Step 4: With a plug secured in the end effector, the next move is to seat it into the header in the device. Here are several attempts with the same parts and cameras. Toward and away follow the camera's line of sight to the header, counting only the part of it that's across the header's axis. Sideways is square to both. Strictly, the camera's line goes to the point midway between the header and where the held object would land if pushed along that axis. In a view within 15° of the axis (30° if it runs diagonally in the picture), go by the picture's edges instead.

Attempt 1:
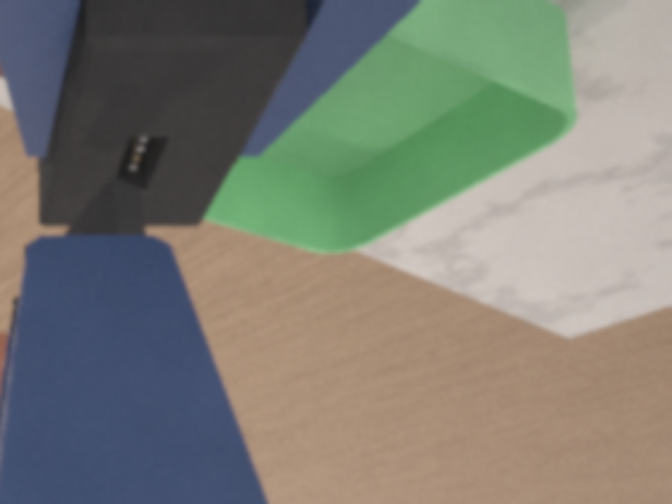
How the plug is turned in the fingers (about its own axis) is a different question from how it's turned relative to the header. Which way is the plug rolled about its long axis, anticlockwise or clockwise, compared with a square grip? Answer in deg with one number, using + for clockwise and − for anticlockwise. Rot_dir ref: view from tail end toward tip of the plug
25

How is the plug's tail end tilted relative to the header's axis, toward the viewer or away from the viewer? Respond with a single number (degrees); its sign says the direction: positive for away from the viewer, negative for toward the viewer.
-14

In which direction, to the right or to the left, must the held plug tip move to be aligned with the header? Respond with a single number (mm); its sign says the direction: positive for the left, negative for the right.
-5

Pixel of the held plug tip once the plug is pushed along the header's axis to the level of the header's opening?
(98, 166)

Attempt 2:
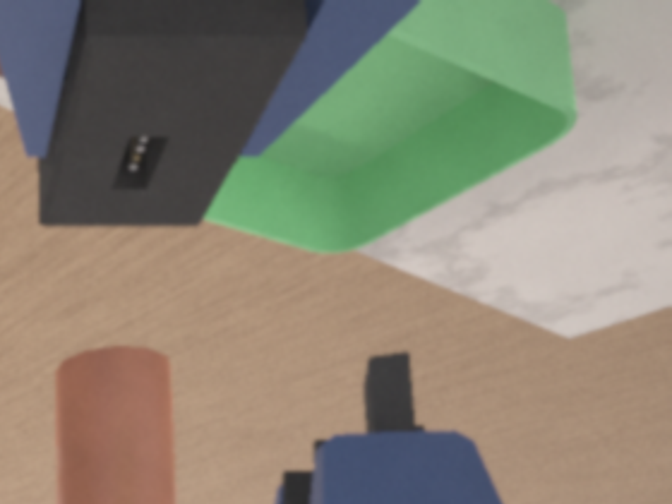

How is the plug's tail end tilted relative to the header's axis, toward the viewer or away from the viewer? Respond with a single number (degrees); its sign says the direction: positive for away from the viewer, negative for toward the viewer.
0

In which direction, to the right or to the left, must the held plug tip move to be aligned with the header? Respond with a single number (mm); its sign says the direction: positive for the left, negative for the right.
28

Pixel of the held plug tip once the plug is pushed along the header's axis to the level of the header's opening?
(367, 160)

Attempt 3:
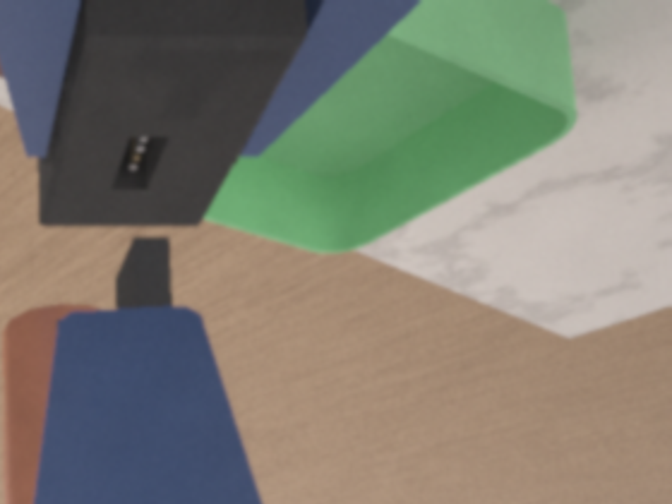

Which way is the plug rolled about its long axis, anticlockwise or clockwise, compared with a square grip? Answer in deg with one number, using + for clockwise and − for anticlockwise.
6

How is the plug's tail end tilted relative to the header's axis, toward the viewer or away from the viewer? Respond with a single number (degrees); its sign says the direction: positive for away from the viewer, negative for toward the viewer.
0

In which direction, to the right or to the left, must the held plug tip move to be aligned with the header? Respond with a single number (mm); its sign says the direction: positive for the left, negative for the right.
0

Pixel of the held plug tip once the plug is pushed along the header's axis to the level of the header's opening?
(137, 164)

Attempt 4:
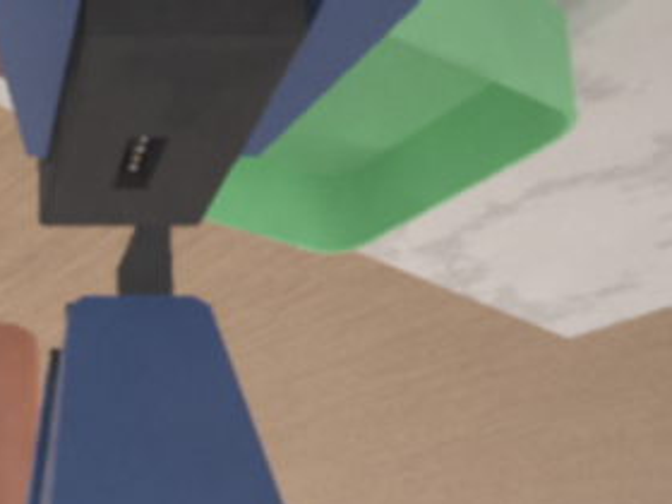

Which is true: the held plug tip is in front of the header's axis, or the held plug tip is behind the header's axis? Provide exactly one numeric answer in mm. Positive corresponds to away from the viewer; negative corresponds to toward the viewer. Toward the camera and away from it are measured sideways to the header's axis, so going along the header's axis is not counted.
0

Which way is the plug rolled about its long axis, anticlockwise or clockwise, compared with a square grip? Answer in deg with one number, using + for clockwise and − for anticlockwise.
0

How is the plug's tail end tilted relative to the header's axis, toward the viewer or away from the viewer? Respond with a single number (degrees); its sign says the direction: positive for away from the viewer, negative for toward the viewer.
0

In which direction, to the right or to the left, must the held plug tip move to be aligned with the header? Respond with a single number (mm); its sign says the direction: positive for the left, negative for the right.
0

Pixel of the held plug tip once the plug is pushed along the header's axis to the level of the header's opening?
(138, 164)

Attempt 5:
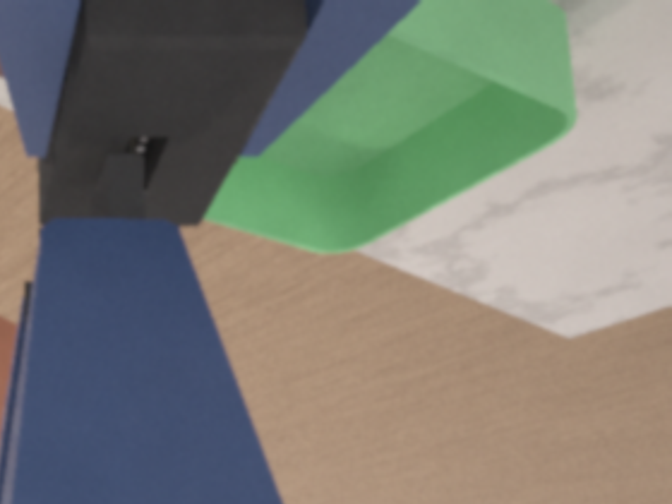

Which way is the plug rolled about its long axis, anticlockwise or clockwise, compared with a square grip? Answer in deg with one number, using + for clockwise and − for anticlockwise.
0

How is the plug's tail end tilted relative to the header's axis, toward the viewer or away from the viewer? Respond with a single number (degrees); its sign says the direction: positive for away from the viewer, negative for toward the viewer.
2

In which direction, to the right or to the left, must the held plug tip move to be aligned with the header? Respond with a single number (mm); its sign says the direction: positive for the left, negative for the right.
-3

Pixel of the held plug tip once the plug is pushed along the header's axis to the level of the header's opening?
(115, 165)
